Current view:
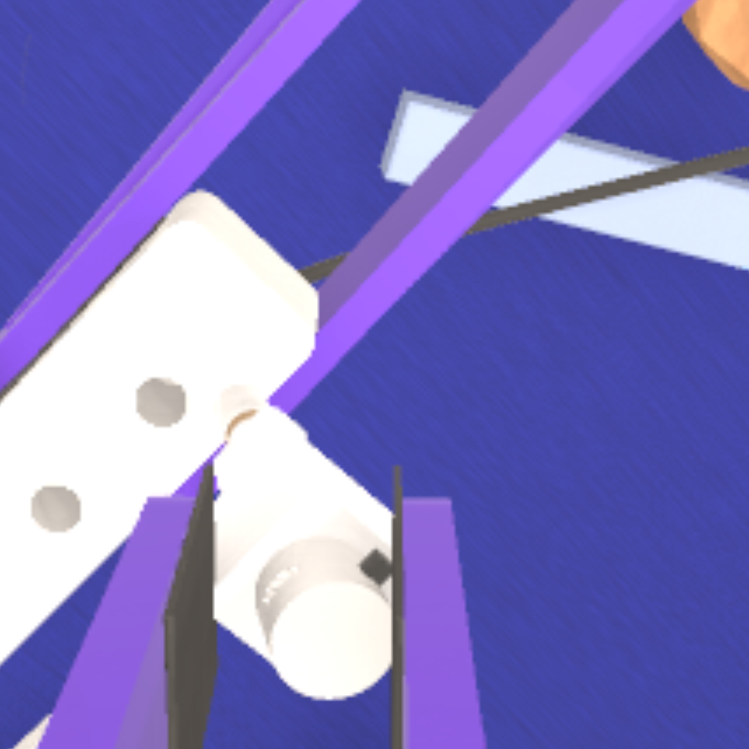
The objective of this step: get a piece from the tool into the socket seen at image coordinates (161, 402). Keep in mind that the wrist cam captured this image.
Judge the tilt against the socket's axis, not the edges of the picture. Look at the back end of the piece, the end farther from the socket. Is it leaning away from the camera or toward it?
Toward it

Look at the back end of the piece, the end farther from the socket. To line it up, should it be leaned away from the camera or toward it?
Away

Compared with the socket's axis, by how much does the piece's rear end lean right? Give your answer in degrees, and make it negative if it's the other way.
11.2

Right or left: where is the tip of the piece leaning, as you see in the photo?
left

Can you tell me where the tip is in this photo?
(241, 406)

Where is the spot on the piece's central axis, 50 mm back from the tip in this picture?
(308, 574)

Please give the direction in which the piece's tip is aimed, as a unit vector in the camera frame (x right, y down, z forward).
[-0.20, -0.37, 0.91]

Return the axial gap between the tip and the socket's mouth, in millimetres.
0.8 mm

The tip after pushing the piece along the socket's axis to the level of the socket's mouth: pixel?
(241, 404)

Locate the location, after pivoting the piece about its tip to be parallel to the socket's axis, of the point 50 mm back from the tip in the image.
(200, 579)
